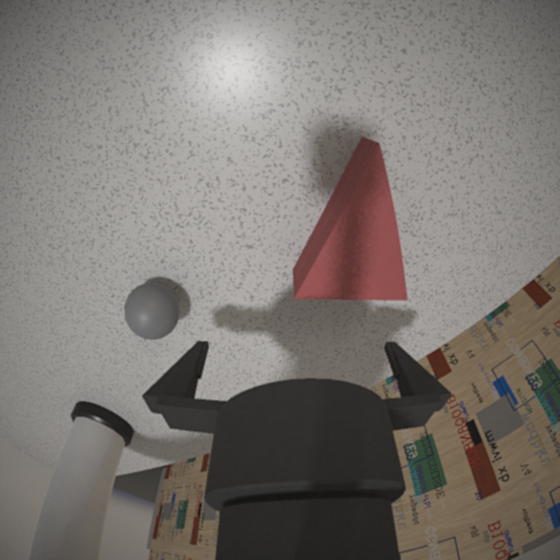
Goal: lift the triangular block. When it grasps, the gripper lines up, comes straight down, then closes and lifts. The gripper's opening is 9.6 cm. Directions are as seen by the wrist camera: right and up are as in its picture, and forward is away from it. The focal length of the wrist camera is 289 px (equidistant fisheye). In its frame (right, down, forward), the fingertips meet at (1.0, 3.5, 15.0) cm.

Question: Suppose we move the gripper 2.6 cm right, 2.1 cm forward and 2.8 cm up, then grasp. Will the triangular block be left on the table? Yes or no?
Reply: Yes

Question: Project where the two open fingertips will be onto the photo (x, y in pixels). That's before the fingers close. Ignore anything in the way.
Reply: (258, 289) and (411, 291)

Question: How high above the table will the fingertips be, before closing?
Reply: 1.2 cm
